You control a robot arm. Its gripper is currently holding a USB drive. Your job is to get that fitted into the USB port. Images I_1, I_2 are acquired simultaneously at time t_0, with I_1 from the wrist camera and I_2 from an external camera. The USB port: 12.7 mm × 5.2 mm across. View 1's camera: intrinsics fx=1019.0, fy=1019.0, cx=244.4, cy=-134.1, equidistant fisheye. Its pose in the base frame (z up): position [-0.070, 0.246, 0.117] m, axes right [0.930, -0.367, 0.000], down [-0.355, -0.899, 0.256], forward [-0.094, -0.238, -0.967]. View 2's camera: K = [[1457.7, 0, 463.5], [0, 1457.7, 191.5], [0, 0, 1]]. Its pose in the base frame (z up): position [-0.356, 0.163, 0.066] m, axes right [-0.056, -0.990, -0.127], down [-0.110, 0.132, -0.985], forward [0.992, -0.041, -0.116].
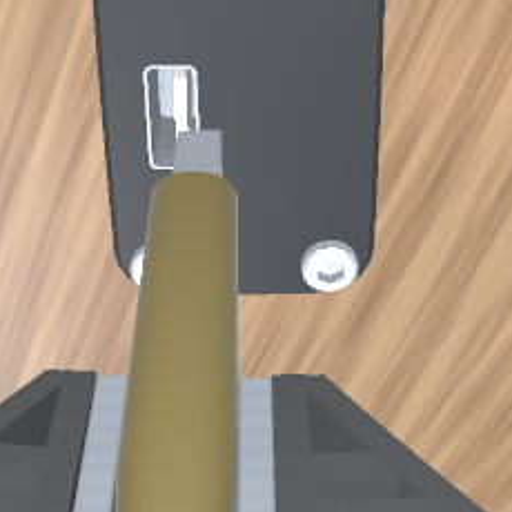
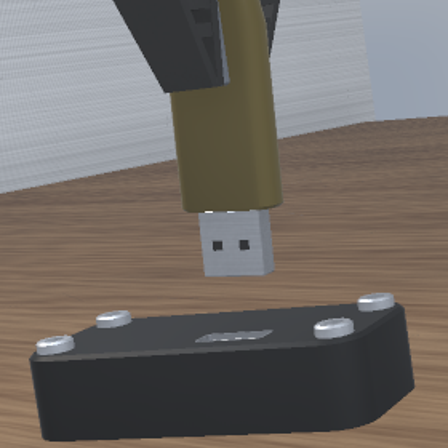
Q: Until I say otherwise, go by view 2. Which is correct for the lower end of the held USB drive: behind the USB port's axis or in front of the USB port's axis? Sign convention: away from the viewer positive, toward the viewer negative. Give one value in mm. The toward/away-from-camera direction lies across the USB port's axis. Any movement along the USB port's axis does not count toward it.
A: +2.6

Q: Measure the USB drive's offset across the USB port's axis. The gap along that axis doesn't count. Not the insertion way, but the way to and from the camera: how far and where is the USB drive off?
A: 2.6 mm too far from the camera

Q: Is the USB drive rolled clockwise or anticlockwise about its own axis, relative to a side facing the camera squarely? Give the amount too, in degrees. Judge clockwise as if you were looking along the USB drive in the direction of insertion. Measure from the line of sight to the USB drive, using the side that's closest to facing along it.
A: clockwise, 27.9°

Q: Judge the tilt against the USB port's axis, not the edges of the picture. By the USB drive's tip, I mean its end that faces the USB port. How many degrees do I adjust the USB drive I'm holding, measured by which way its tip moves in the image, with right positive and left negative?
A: 2.4°

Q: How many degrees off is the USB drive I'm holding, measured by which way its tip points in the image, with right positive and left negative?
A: -2.4°

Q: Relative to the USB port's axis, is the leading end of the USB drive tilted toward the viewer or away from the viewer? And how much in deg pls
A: away, 1.1°
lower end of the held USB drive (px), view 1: x=200, y=177
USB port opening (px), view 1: x=172, y=118
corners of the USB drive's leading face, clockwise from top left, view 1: x=176, y=128, x=221, y=128, x=222, y=222, x=180, y=222
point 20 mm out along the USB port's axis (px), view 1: x=159, y=219
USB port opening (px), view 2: x=233, y=336
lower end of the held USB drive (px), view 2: x=239, y=274
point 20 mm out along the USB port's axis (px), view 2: x=217, y=226
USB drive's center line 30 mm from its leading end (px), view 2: x=222, y=108
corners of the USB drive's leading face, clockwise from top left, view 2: x=204, y=277, x=216, y=272, x=275, y=271, x=264, y=276
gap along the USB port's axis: 10.5 mm
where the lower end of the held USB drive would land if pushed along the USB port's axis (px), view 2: x=248, y=331
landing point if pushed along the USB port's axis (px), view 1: x=204, y=127

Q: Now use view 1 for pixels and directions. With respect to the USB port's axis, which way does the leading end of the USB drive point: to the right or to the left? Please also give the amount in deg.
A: left, 0.5°
